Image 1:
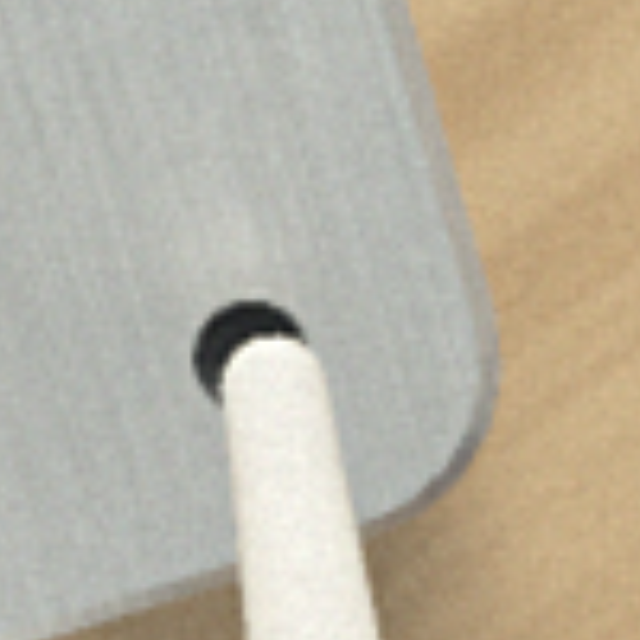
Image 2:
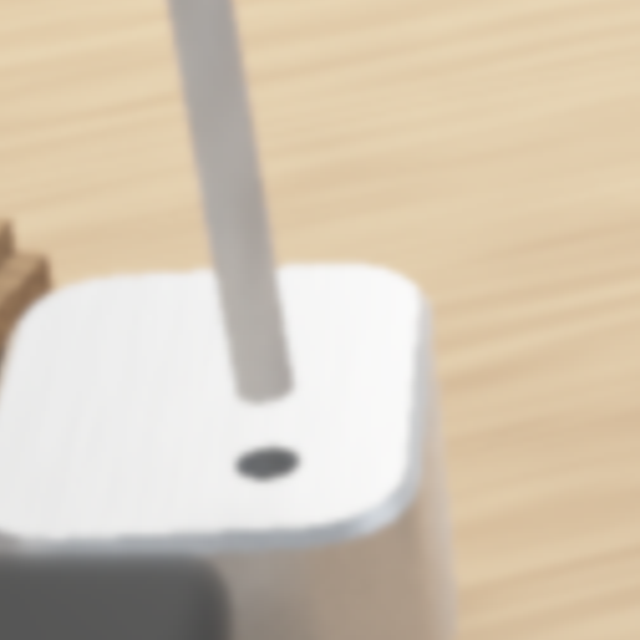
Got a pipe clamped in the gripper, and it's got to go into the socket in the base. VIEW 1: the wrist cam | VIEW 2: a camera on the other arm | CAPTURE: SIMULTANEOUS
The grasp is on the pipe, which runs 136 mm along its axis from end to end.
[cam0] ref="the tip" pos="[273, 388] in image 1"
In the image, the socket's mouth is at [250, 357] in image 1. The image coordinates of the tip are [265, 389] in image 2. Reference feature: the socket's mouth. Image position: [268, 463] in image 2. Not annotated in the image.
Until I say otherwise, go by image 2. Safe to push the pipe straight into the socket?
No. Swing the pipe's back end 2.0° right, pivoting on its tip. Move the pipe 0.7 mm left. Then guide it straight in.
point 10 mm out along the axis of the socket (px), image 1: [262, 392]
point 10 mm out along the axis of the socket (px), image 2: [256, 374]
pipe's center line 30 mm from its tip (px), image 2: [217, 103]
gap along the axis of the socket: 8.5 mm
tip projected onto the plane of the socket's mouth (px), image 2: [275, 464]
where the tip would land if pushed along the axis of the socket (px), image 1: [263, 359]
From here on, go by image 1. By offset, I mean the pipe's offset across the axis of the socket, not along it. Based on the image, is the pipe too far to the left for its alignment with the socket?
No
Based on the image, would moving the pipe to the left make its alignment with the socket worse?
No
